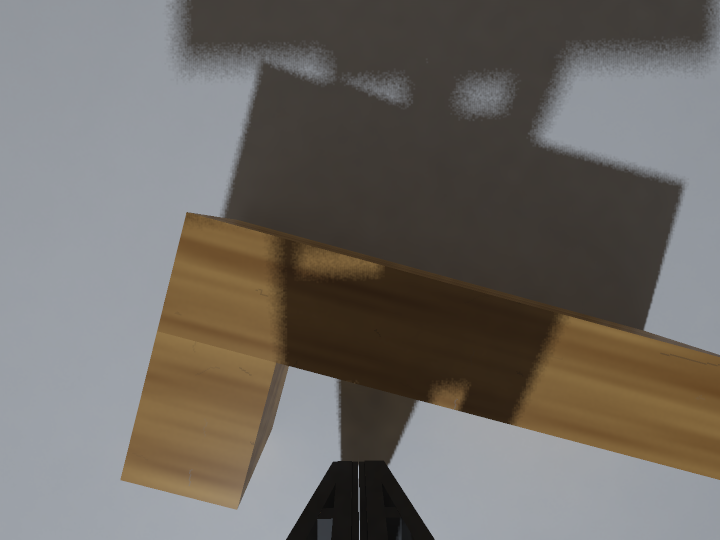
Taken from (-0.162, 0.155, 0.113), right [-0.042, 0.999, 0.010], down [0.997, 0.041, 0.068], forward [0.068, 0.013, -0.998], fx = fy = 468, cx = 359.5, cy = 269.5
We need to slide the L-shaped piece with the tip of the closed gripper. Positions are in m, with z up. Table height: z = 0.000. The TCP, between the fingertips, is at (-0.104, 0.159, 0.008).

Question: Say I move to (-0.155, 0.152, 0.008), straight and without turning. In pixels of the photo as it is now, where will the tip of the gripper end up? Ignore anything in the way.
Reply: (337, 268)

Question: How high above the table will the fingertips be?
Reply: 0.008 m

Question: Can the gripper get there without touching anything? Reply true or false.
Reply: false
